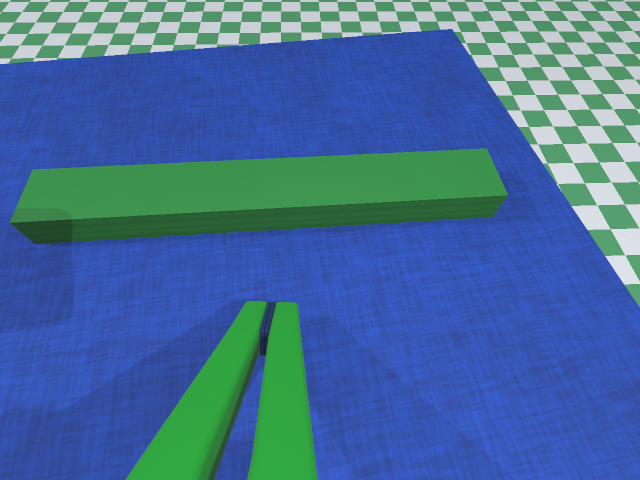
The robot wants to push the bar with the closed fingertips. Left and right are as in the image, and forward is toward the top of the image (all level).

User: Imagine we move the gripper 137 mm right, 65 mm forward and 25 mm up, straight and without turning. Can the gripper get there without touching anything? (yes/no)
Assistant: yes

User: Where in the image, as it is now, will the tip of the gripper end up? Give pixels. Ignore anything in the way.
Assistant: (590, 154)

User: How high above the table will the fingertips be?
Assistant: 33 mm
